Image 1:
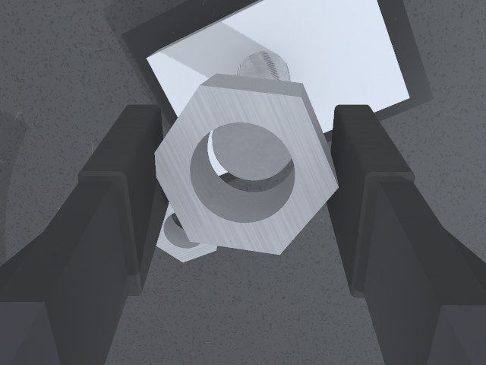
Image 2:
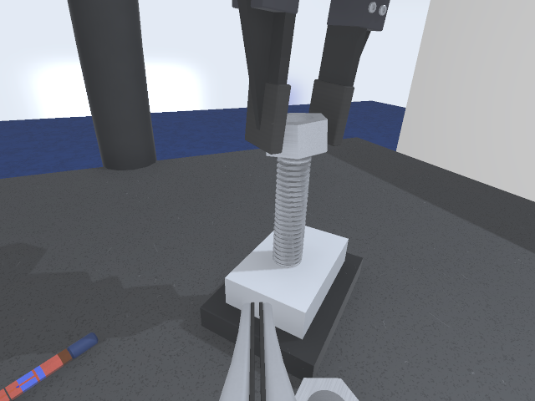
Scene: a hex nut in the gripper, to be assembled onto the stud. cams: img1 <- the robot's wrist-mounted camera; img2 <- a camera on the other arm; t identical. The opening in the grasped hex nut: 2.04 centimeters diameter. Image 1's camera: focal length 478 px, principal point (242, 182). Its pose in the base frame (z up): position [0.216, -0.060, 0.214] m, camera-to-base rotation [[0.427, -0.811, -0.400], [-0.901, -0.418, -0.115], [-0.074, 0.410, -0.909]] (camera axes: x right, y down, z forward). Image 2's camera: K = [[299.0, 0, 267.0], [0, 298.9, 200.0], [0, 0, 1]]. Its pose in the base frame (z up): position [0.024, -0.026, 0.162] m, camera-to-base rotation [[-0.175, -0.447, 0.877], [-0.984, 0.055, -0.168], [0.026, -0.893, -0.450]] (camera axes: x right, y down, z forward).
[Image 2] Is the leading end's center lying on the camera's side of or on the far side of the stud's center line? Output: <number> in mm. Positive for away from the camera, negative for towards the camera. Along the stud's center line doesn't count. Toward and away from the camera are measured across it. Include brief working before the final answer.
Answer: Image 2: leading end at (295, 149), stud at (294, 155)
Image 1: leading end at (252, 149), stud at (252, 143)
Let g be the gap along the axis, d the offset away from image 2's camera, and s the offset to the right in image 2
s ≈ 0.1 mm
In image 2 it looks 3.5 mm out along the axis: 0.95 g + 0.31 d = 3.5
In image 1 it looks 1.4 mm out along the axis: 0.34 g - 0.79 d + 0.51 s = 1.4
Solving: g = 3.7 mm, d = -0.1 mm
So: -0.1

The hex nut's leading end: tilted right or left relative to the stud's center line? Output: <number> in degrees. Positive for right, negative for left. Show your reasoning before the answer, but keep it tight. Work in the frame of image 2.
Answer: Leading end at (295, 149)
10 mm back along its center line: (294, 131)
If it were straight, that would be at (296, 131)
The difference has a component of 1.7 px left
At about 1.85 px/mm, that's 1.7 / 1.85 = 0.9 mm
Its rear end leans asin(0.9 / 10) = 5° that way, so its leading end points right
So: 5

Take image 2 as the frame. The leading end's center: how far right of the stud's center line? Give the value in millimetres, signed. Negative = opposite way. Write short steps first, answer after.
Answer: Leading end at (295, 149), stud at (294, 155)
Gap along the axis ≈ 3.7 mm
Pushed straight on, it lands at (294, 155)
Its miss has a component of 0.2 px right
Scale that way ≈ 1.79 px/mm
Offset = 0.2 / 1.79 = 0.1 mm
So: 0.1
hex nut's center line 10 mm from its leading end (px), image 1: (246, 163)
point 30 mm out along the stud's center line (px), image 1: (243, 201)
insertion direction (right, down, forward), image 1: [0.07, -0.41, 0.91]
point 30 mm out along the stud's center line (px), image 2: (298, 100)
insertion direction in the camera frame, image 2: [-0.03, 0.89, 0.45]
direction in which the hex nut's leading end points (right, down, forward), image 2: [0.06, 0.90, 0.43]
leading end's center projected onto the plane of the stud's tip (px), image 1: (252, 144)
